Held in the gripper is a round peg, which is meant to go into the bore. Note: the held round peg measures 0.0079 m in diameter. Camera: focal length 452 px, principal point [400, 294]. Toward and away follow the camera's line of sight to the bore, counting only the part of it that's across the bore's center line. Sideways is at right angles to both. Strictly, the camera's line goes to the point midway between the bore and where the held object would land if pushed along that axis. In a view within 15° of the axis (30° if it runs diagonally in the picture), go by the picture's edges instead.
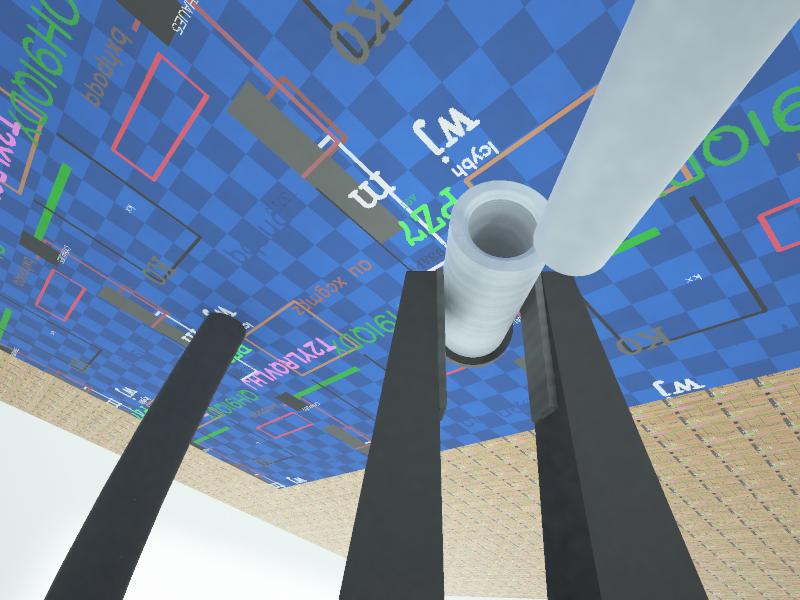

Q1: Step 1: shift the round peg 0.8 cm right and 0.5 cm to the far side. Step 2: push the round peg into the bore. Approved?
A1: Not yet. That move goes the wrong way. Move the round peg 0.8 cm left and 0.5 cm to the far side. Then push it straight in.
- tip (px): [571, 242]
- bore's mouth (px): [504, 223]
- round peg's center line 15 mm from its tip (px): [634, 138]
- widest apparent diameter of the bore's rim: 71 px
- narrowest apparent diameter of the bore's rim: 58 px
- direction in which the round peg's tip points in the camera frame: [0.03, 0.42, 0.91]
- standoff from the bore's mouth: 0.9 cm
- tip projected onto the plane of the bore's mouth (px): [548, 280]
